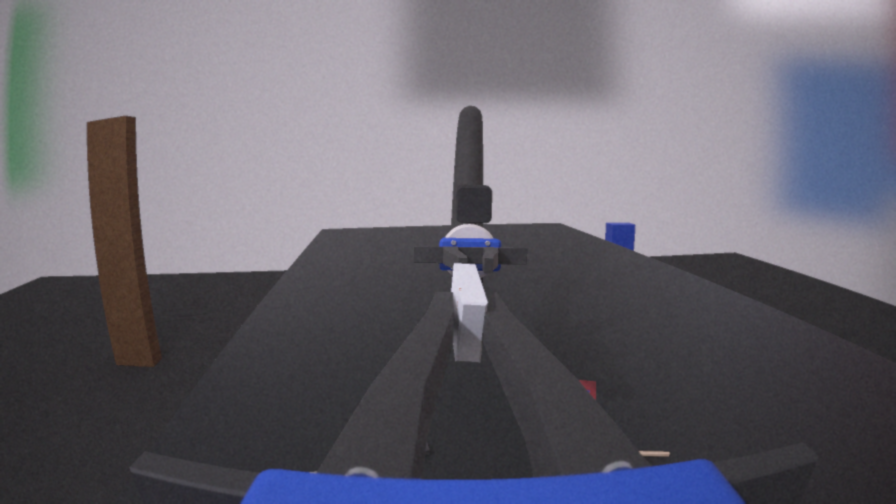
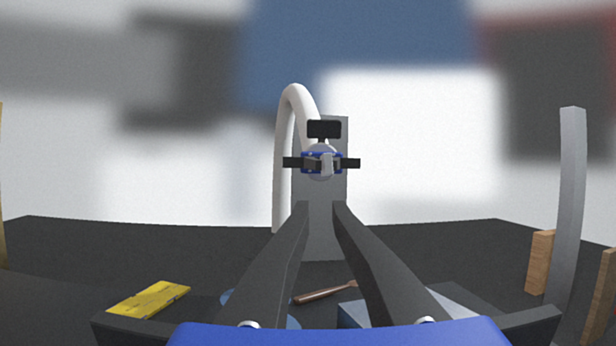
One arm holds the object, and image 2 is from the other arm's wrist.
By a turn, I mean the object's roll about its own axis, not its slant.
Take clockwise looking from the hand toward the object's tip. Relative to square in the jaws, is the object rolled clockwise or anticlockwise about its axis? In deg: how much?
5 degrees clockwise
